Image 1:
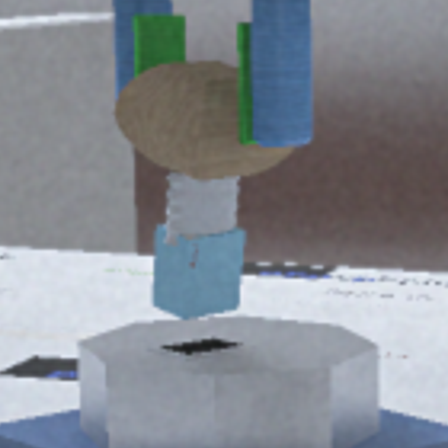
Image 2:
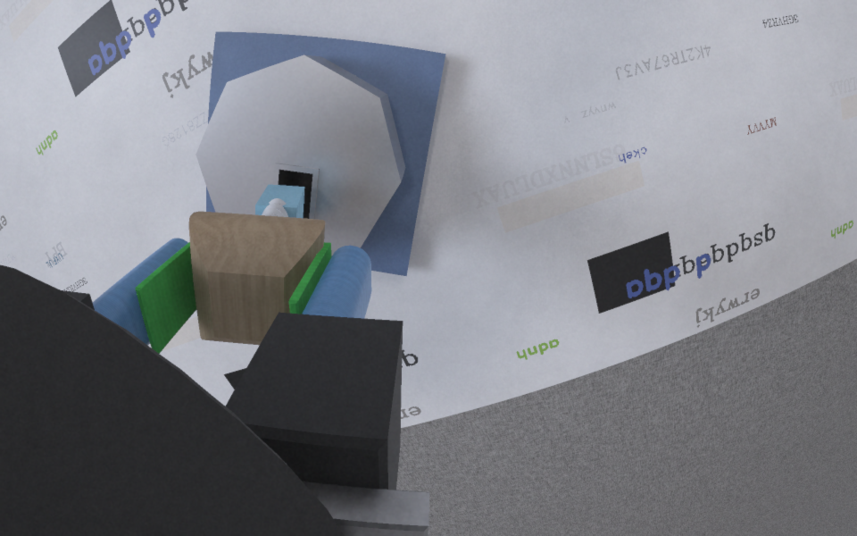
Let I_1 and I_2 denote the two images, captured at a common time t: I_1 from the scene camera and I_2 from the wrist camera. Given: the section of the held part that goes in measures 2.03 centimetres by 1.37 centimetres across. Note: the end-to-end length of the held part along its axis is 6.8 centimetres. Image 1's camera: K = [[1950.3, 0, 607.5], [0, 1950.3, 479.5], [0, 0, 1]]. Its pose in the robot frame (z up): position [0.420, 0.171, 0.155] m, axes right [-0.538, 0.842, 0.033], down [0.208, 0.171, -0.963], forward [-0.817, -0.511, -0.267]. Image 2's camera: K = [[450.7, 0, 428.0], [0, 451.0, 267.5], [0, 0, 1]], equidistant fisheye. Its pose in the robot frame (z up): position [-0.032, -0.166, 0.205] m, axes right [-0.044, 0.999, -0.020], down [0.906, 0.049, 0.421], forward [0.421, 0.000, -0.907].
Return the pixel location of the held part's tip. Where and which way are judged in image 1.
(195, 308)
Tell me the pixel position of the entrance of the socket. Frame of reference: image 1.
(201, 346)
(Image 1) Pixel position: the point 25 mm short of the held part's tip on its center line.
(201, 223)
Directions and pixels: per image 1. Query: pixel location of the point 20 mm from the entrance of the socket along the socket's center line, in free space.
(199, 277)
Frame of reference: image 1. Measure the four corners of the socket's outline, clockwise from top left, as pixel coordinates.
(156, 347), (213, 337), (245, 345), (188, 355)
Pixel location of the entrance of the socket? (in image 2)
(293, 196)
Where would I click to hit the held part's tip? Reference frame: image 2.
(285, 210)
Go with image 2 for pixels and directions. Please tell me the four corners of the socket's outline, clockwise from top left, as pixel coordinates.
(279, 169), (312, 173), (308, 223), (276, 218)
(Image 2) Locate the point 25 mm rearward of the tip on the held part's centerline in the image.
(274, 237)
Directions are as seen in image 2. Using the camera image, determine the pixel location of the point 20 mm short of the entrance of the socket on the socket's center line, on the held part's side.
(277, 212)
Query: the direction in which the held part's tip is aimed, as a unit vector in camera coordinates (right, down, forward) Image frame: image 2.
[-0.14, -0.46, 0.88]
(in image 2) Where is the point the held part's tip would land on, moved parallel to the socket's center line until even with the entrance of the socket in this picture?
(294, 201)
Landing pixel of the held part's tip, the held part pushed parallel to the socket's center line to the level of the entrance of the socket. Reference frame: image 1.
(196, 347)
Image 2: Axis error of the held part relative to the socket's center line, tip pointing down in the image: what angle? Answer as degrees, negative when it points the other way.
-3
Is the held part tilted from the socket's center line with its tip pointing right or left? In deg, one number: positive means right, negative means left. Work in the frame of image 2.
-9
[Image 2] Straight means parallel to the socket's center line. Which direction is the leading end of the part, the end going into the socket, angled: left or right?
left
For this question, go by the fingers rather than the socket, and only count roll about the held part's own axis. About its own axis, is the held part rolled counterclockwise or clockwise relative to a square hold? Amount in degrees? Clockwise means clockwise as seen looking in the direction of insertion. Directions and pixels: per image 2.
6° clockwise
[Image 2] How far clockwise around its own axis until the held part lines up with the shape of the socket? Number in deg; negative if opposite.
1
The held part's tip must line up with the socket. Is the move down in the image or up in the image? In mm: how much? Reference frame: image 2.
2.2 mm up
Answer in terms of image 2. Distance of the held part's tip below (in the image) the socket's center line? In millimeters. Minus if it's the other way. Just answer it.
2.2
